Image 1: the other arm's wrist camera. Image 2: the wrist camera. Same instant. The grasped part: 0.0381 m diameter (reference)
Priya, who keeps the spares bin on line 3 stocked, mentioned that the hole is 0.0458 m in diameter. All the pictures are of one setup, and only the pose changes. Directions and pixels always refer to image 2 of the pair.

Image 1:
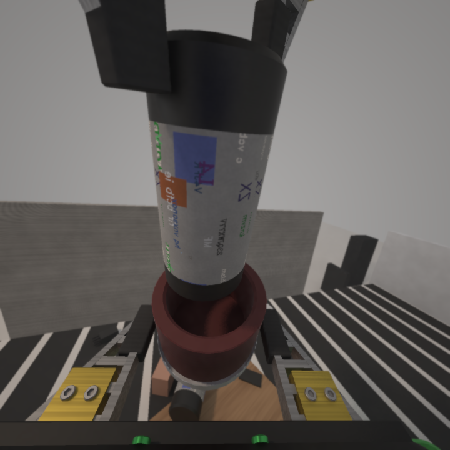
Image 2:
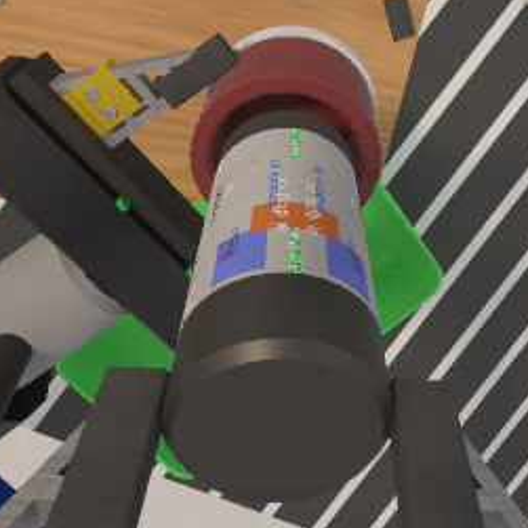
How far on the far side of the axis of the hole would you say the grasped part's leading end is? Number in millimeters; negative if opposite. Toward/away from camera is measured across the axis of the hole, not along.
-5.1
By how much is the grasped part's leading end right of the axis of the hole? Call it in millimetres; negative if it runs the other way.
0.1
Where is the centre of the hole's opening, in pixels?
x=286, y=163

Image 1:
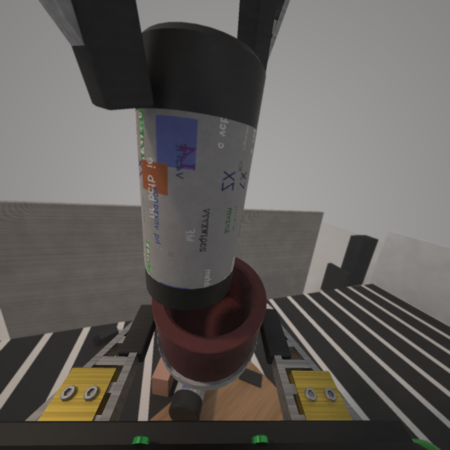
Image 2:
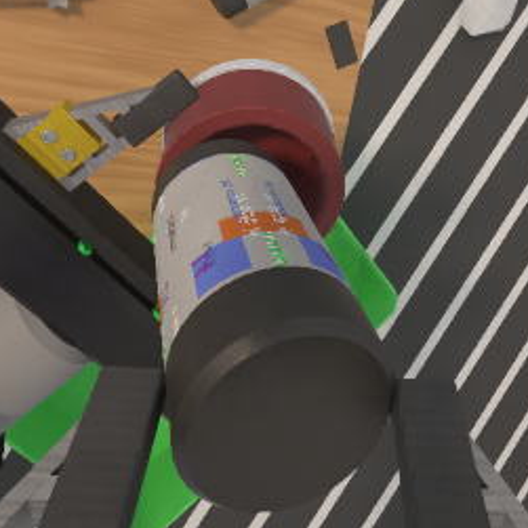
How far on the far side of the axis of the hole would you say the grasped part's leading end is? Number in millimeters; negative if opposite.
-5.5
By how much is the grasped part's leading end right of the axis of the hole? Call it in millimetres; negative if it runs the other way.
-9.2
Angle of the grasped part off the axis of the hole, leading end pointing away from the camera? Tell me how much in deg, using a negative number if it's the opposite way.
5
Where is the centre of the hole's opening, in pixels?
x=252, y=194

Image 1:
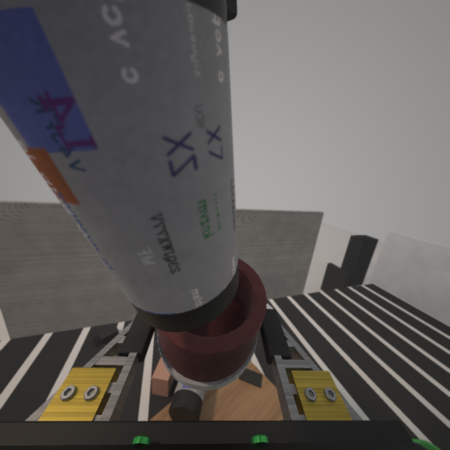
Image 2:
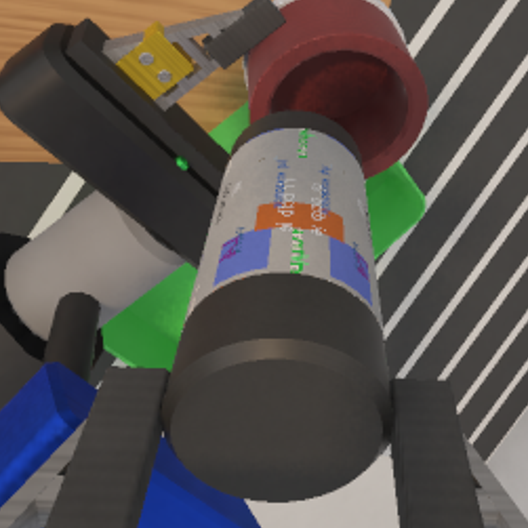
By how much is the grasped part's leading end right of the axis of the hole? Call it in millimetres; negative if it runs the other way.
-16.4
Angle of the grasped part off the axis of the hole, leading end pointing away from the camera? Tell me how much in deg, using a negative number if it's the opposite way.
7
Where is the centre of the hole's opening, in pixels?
x=340, y=115
